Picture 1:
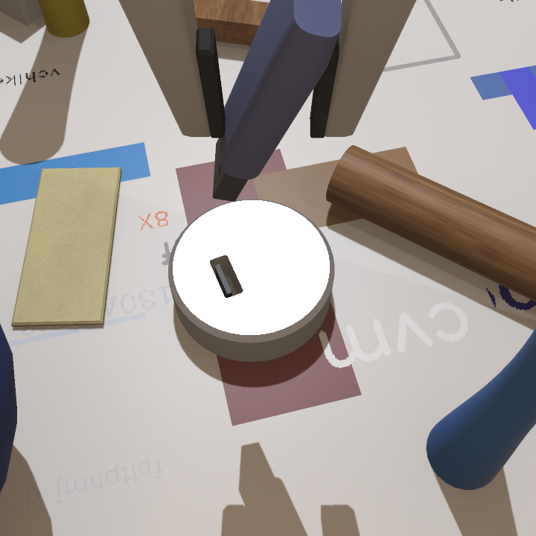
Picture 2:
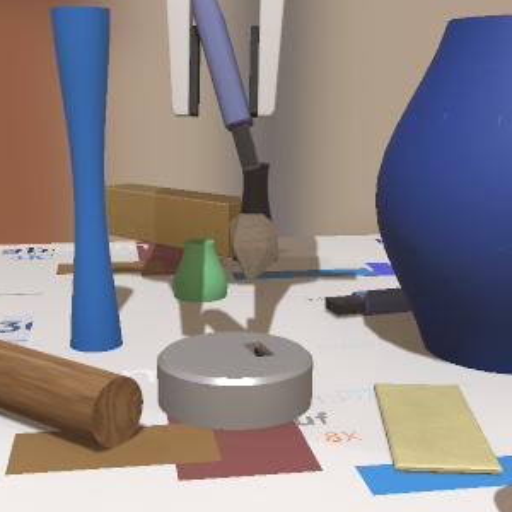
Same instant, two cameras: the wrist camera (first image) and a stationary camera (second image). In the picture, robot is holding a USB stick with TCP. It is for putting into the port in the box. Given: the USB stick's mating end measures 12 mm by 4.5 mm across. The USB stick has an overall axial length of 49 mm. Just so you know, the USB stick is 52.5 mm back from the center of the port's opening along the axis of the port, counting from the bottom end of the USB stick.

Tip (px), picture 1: (225, 172)
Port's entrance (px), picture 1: (226, 276)
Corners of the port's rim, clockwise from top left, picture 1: (208, 260), (226, 254), (244, 292), (225, 298)
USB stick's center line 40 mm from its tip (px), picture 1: (293, 42)
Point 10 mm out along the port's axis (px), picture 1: (223, 256)
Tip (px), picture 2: (251, 167)
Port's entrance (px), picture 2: (258, 349)
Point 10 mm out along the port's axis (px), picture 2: (259, 317)
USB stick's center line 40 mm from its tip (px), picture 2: (213, 30)
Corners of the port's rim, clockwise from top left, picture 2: (243, 343), (260, 342), (274, 355), (257, 357)
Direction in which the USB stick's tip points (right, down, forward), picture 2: [0.27, 0.96, 0.06]
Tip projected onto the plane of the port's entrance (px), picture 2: (250, 341)
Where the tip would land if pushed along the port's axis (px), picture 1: (236, 299)

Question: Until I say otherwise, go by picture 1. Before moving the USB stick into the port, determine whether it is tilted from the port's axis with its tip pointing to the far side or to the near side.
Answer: Far side

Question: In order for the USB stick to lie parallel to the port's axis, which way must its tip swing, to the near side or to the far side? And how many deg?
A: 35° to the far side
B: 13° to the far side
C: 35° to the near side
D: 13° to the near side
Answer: D

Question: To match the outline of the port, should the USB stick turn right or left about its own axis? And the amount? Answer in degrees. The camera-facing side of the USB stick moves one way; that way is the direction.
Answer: Right, 23°

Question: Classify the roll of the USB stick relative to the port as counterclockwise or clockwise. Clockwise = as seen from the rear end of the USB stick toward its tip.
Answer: Clockwise

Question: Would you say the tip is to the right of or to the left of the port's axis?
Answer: Right

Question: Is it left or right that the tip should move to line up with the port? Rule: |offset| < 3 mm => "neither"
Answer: neither

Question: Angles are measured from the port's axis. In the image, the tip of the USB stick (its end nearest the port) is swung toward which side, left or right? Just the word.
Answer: left

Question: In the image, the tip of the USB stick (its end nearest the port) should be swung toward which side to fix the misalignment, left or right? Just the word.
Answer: right

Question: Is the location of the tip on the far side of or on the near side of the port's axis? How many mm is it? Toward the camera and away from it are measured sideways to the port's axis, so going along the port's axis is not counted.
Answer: Near side, 7.3 mm
